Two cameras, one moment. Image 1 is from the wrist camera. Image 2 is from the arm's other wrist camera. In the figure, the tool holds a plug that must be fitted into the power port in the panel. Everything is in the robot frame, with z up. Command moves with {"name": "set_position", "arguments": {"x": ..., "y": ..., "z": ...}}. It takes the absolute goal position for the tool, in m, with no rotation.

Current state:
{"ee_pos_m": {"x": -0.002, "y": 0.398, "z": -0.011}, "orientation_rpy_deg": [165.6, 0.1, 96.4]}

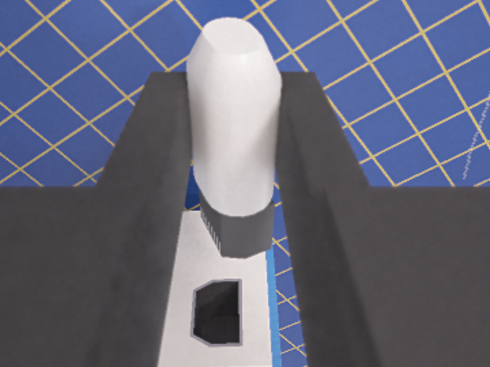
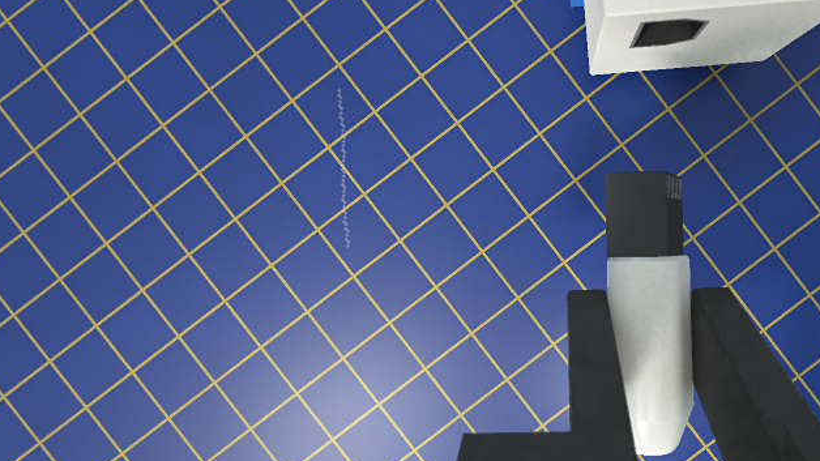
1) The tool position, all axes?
{"x": -0.002, "y": 0.398, "z": -0.011}
